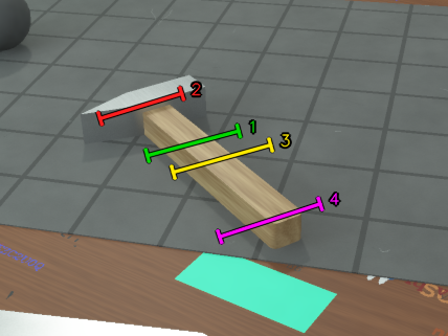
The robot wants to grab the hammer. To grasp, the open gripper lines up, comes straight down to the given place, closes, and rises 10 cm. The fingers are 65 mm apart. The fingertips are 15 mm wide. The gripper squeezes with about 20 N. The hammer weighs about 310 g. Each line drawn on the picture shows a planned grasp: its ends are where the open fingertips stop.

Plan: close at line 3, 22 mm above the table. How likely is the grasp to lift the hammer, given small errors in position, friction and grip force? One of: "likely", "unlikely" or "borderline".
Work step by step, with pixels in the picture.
Open fingertips: (173, 172) and (270, 144)
Way in: clear.
Between the pads: nothing. They close 5 mm short of it.
Answer: unlikely
